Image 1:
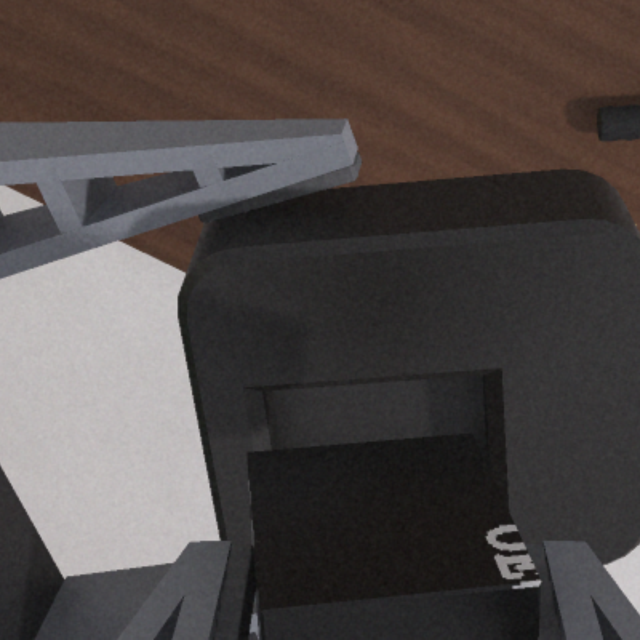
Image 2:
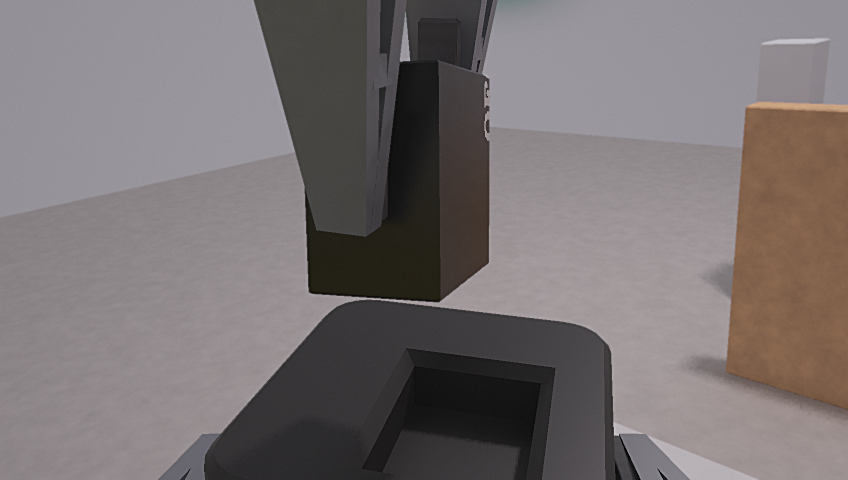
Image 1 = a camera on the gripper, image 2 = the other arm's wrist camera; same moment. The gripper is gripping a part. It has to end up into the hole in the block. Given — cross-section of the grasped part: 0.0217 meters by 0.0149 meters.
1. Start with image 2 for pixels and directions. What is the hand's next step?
Tilt the part's back end 2 degrees to the right and 10 degrees toward the viewer, pivoting on its leading end. Turn it 5 degrees anticlockwise, as seen from its back end. Move the part 7.1 mm to the right. Then push it straight in.

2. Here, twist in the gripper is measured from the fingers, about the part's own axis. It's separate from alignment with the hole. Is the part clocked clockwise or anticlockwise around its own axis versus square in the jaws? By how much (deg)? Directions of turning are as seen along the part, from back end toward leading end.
0 degrees

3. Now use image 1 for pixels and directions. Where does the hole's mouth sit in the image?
(380, 459)

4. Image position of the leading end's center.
(361, 508)

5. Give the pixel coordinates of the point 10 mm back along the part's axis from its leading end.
(377, 569)

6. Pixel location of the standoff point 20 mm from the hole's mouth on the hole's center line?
(379, 579)

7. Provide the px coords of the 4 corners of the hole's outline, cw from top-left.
(260, 400), (486, 383), (494, 516), (281, 531)

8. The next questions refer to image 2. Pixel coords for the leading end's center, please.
(407, 278)

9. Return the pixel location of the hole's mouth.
(461, 410)

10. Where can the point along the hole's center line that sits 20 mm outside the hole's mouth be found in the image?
(467, 262)

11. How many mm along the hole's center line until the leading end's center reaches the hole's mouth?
17.7 mm

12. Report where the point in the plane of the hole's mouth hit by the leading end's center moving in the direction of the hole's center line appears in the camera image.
(405, 407)

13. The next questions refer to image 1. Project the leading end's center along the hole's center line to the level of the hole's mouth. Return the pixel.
(364, 409)
